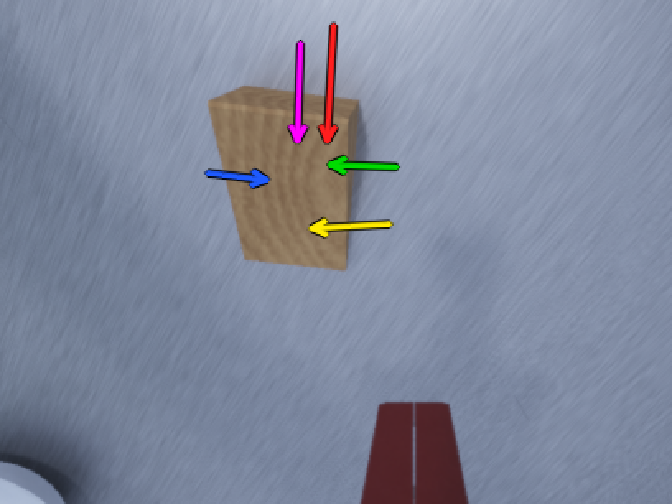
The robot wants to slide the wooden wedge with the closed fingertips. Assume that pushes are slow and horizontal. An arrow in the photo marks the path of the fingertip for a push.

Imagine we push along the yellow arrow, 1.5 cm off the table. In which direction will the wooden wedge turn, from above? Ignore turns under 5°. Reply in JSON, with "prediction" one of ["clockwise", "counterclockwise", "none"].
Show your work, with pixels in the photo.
The push goes from [389, 224] to [312, 228].
In the photo, it goes mostly left.
The center of mass is at [293, 167].
The push's line passes below the center of mass.
Pushing left, below the center of mass, turns it clockwise.
Answer: {"prediction": "clockwise"}
